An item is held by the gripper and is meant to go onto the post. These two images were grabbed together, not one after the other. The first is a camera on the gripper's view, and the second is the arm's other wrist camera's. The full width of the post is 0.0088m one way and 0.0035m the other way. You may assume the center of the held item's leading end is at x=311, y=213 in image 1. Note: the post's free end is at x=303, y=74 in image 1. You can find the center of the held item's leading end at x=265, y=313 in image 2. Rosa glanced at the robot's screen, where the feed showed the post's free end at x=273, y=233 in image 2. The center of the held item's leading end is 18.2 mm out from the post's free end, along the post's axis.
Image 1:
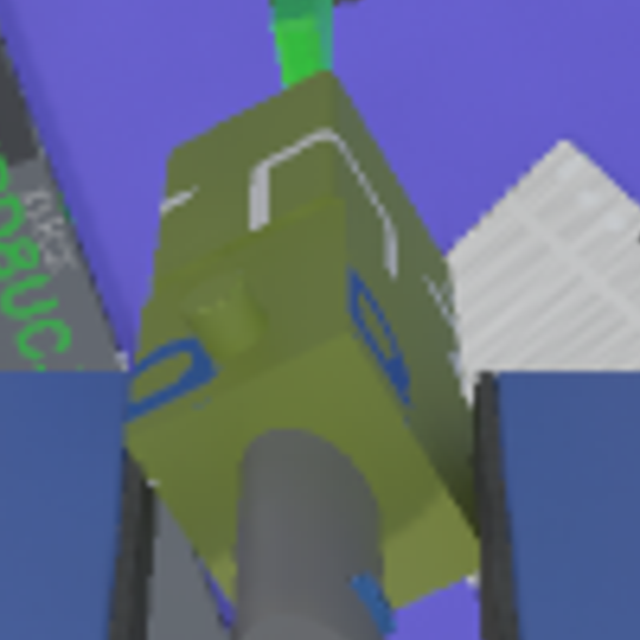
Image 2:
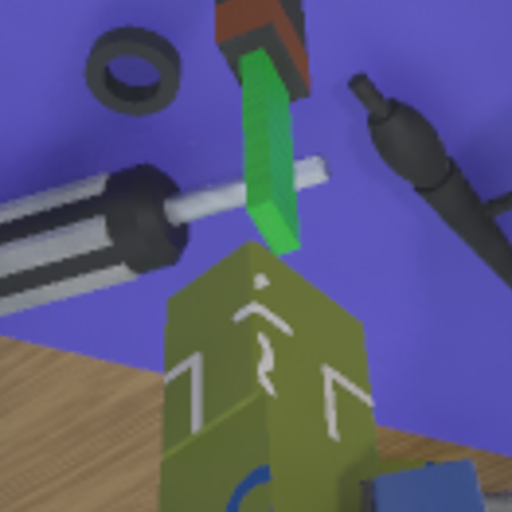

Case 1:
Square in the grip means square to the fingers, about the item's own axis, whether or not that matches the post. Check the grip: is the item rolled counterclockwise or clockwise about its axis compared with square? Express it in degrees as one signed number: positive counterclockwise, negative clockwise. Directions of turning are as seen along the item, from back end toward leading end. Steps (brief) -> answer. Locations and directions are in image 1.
Across its leading end, its midline runs from x=228, y=255 to x=394, y=171
Square in the fingers, that would run from x=216, y=213 to x=406, y=213
So it's rolled about 29° counterclockwise
Answer: 29

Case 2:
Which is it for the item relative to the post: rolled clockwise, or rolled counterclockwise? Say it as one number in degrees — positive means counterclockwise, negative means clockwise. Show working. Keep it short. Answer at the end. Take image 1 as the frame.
Across its leading end, its midline runs from x=228, y=255 to x=394, y=171
Matched to the post, that would run from x=218, y=228 to x=404, y=198
So it's rolled about 19° counterclockwise
Answer: 19

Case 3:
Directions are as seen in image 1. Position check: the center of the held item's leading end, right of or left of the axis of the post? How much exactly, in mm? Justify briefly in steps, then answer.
Leading end at x=311, y=213, post at x=303, y=74
Gap along the axis ≈ 18.2 mm
Pushed straight on, it lands at x=311, y=121
Its miss has a component of 8.5 px right
Scale that way ≈ 12.43 px/mm
Offset = 8.5 / 12.43 = 0.7 mm
Answer: 0.7 mm right

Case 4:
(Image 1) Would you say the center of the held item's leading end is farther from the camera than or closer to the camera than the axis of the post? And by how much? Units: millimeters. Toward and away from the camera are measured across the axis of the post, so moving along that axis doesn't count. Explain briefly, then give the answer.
Image 1: leading end at x=311, y=213, post at x=303, y=74
Image 2: leading end at x=265, y=313, post at x=273, y=233
Let g be the gap along the axis, d the offset away from image 1's camera, and s the offset to the right in image 1
s ≈ 0.7 mm
In image 1 it looks 10.3 mm out along the axis: 0.36 g + 0.93 d = 10.3
In image 2 it looks 9.1 mm out along the axis: 0.66 g - 0.74 d + 0.14 s = 9.1
Solving: g = 18.2 mm, d = 4.0 mm
Answer: 4.0 mm farther

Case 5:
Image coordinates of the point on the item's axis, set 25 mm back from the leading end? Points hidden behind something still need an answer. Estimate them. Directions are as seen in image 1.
x=310, y=370

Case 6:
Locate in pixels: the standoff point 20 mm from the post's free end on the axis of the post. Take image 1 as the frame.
x=302, y=172

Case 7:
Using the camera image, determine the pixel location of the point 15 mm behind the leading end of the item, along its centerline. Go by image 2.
x=270, y=411

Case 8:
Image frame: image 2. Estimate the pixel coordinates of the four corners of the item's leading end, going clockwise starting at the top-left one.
x=161, y=301, x=251, y=235, x=367, y=324, x=278, y=384

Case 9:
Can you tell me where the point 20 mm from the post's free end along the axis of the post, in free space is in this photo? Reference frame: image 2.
x=280, y=347

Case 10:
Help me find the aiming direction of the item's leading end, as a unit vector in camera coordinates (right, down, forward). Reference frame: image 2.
[-0.04, -0.65, 0.76]

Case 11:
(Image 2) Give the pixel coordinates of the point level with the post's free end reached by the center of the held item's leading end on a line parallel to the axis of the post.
x=260, y=210
